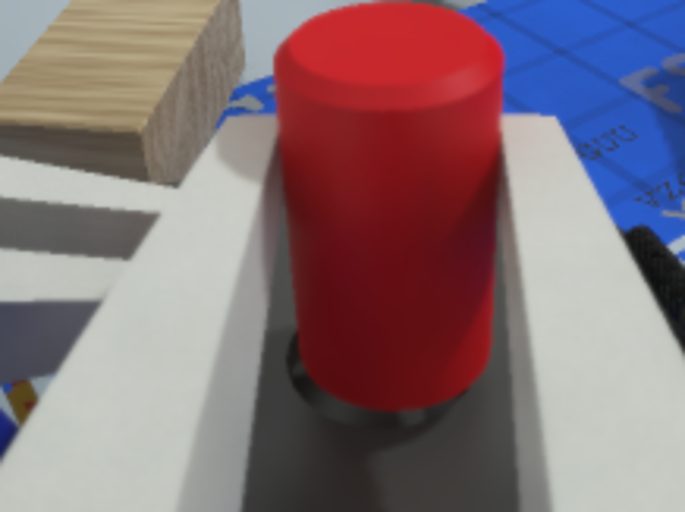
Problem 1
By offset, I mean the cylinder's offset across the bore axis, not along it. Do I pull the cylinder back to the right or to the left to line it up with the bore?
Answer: left
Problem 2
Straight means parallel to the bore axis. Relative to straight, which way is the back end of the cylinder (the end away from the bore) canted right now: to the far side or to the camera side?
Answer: Far side
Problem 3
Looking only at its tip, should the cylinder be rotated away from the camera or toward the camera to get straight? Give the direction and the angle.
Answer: Away from the camera, 4°
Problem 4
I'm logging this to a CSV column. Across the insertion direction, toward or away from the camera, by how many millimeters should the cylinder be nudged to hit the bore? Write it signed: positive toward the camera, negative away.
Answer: -2.8
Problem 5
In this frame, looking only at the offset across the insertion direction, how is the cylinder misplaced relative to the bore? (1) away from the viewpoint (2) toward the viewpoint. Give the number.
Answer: 2
